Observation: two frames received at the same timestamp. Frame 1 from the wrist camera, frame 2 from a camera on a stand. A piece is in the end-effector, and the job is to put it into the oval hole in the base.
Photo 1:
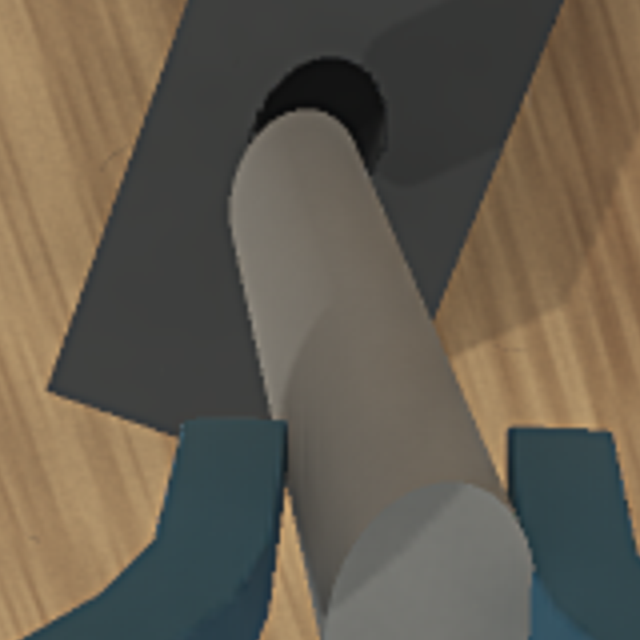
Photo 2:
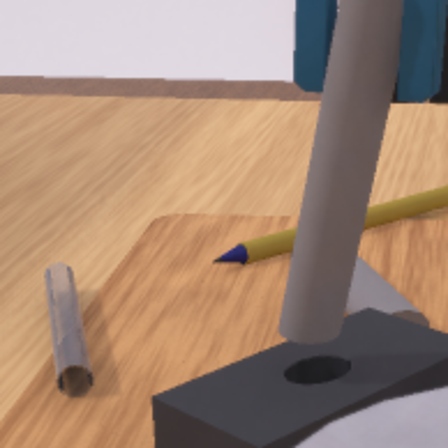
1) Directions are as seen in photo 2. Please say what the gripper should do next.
Tilt the piece's tail end 10.5° to the left, pivoting on its tip. Roll it 8.6° clockwise, as seen from its tail end. Move the piece 1.9 mm to the right and 1.1 mm further from the camera. Then push it straight in.

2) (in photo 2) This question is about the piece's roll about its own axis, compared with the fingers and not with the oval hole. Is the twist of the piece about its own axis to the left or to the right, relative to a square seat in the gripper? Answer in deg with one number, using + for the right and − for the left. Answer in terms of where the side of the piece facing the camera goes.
-10.4
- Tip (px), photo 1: [296, 197]
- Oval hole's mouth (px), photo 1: [317, 141]
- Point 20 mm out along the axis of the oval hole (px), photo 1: [302, 221]
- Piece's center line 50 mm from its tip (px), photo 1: [373, 438]
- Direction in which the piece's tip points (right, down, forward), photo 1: [-0.14, -0.18, 0.97]
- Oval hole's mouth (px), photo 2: [318, 369]
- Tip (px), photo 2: [309, 329]
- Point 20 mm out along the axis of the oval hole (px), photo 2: [318, 284]
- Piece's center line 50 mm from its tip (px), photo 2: [356, 100]
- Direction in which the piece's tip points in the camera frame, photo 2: [-0.16, 0.84, 0.52]
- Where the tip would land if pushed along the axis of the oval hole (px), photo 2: [309, 371]
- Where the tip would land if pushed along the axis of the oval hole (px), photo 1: [304, 158]

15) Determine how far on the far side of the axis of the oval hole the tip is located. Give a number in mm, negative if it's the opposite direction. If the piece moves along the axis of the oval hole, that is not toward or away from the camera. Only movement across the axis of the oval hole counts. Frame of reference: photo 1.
2.0
